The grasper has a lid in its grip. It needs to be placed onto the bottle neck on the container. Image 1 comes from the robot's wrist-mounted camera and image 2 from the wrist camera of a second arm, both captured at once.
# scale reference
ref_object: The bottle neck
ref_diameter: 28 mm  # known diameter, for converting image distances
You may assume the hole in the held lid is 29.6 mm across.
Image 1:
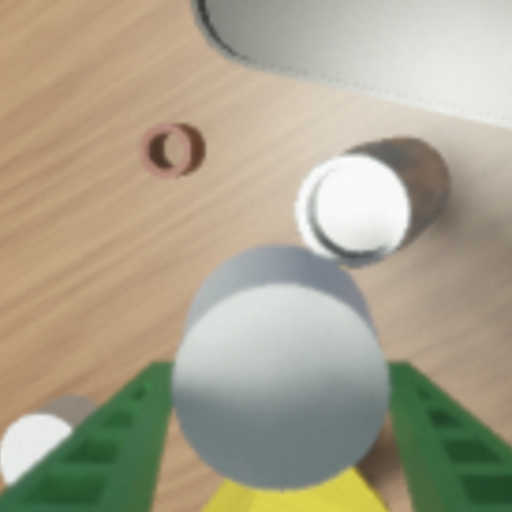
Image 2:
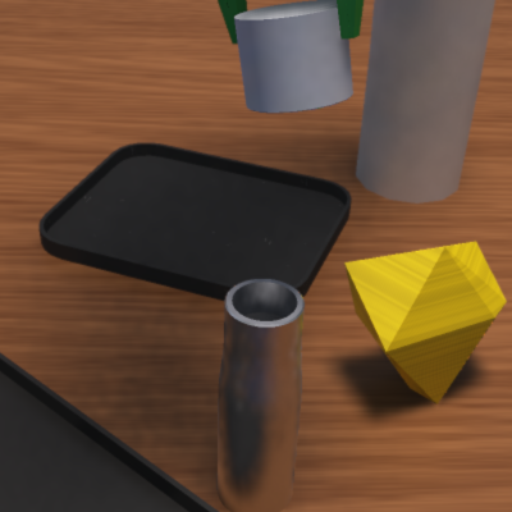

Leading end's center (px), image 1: (279, 334)
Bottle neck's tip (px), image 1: (351, 211)
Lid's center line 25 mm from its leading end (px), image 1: (280, 388)
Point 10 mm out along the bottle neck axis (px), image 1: (343, 216)
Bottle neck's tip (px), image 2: (264, 301)
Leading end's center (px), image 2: (299, 99)
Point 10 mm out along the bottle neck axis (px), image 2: (265, 277)
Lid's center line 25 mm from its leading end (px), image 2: (290, 13)
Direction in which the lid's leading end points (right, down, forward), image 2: [0.12, 0.87, 0.48]
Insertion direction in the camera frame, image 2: [-0.05, 0.75, 0.66]
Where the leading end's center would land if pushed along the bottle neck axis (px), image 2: (286, 279)
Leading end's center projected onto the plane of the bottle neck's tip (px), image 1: (347, 274)
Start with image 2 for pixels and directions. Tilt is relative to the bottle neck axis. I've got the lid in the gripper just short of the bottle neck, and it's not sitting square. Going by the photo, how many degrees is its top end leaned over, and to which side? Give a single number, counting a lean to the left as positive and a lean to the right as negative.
10°
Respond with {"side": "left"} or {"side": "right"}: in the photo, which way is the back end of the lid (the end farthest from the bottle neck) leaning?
{"side": "left"}
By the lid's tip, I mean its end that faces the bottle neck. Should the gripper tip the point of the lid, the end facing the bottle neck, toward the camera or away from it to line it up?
Away from it
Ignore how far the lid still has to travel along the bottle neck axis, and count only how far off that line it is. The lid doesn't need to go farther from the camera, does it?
No, it doesn't.
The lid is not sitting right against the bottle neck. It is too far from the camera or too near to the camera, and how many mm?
Too far from the camera, by 13.5 mm.
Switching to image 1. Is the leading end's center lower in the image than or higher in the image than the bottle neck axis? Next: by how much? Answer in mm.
Lower, 15.3 mm
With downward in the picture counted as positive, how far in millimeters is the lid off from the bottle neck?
+15.3 mm
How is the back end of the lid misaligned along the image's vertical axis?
Tilted down
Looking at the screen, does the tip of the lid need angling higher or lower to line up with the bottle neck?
Lower
